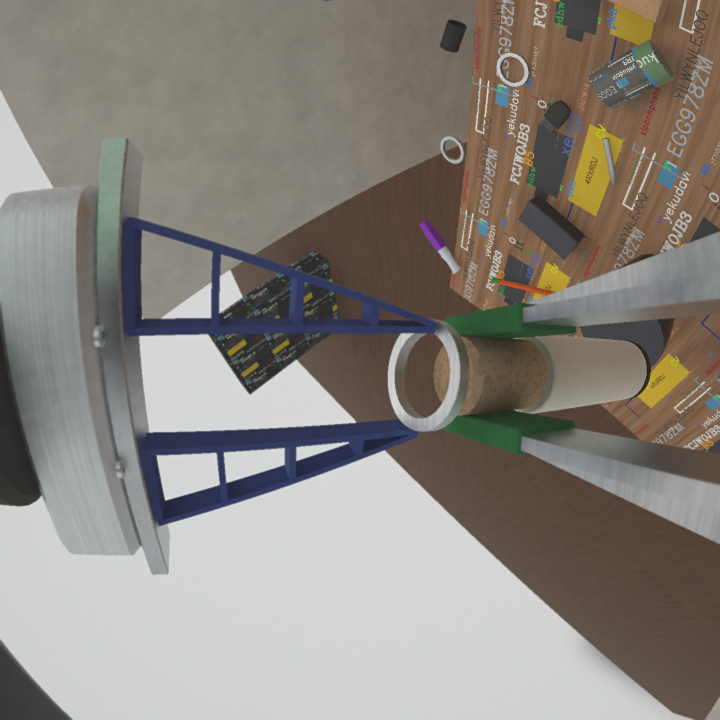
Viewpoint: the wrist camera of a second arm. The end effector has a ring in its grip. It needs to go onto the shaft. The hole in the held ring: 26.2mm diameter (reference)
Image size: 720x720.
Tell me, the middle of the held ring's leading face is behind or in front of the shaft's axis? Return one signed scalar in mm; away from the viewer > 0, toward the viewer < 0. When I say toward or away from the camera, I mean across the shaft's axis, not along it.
2.9
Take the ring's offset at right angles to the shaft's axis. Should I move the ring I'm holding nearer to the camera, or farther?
I should move it nearer.
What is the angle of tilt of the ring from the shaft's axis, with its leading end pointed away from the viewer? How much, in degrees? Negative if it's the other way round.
7
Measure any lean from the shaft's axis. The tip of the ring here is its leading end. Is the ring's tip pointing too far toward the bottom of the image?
Yes
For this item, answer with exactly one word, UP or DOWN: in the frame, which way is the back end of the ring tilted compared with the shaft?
UP
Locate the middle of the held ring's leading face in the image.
(430,375)
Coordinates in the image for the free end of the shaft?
(452,376)
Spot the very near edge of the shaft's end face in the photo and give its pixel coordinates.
(473,375)
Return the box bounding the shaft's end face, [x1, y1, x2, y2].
[433, 342, 473, 409]
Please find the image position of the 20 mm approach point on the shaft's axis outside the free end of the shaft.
(395,377)
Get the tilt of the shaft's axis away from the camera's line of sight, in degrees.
53
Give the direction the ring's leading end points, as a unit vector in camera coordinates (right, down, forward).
[0.86, 0.08, 0.50]
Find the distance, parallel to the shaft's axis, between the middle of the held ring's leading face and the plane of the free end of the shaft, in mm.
6.2 mm
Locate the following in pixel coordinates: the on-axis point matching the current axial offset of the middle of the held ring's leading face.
(435,376)
